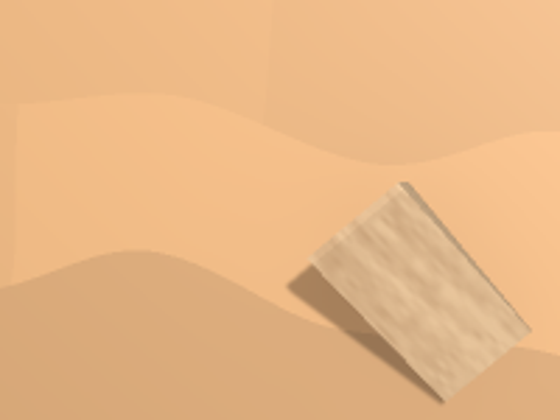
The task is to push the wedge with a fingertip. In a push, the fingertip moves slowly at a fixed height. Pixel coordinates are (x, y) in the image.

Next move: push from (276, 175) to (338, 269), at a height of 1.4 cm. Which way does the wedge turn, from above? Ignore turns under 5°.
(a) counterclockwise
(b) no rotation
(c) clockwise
a
